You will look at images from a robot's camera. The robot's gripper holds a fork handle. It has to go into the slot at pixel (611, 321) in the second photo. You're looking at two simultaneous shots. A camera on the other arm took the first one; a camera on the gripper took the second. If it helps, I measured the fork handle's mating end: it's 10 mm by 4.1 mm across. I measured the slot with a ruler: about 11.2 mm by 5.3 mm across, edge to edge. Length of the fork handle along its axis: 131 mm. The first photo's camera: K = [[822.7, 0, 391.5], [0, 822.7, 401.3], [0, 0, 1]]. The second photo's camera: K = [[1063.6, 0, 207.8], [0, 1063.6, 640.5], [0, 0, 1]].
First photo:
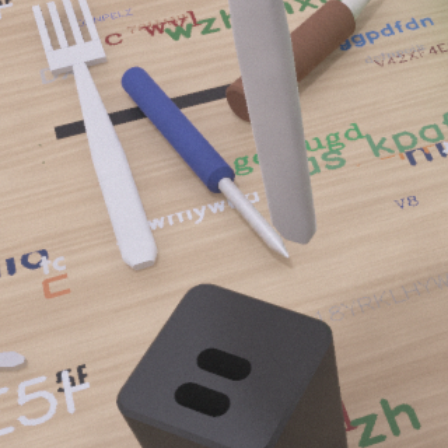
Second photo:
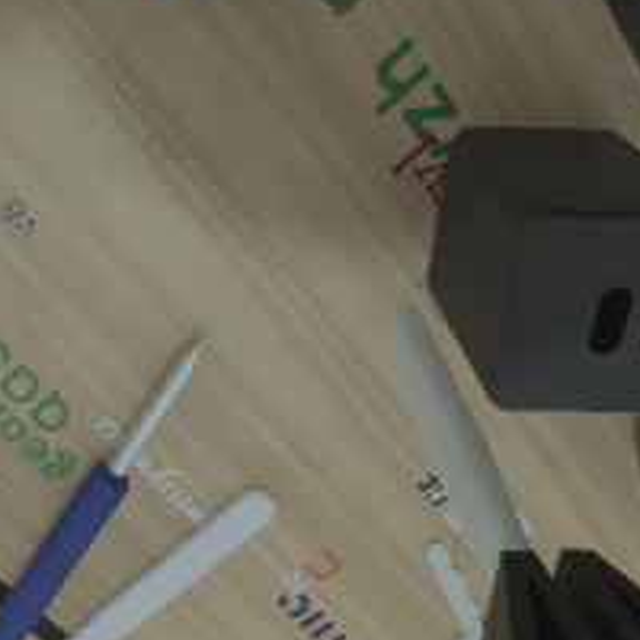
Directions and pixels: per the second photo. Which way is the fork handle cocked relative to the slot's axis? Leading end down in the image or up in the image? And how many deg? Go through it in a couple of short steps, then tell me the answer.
Leading end at (398, 324)
50 mm back along its center line: (475, 489)
If it were straight, that would be at (475, 489)
The difference has a component of 0.0 px down in the image
At about 7.44 px/mm, that's 0.0 / 7.44 = 0.0 mm
Its tail end leans asin(0.0 / 50) = 0° that way
Final answer: 0 degrees

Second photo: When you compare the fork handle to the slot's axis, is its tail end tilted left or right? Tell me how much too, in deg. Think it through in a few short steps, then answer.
Leading end at (398, 324)
50 mm back along its center line: (475, 489)
If it were straight, that would be at (475, 489)
The difference has a component of 0.0 px right
At about 8.35 px/mm, that's 0.0 / 8.35 = 0.0 mm
Its tail end leans asin(0.0 / 50) = 0° that way
Final answer: 0 degrees

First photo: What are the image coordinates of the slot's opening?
(223, 364)

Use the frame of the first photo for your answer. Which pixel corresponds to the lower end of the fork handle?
(296, 237)

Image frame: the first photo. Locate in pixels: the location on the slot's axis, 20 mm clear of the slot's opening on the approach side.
(201, 299)

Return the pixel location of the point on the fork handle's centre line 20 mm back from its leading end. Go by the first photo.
(284, 165)

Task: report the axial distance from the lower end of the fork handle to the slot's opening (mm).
0.2

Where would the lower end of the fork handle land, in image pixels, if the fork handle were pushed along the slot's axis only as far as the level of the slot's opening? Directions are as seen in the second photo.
(398, 323)

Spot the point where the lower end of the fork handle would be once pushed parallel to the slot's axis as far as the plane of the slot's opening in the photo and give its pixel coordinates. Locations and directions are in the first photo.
(296, 238)
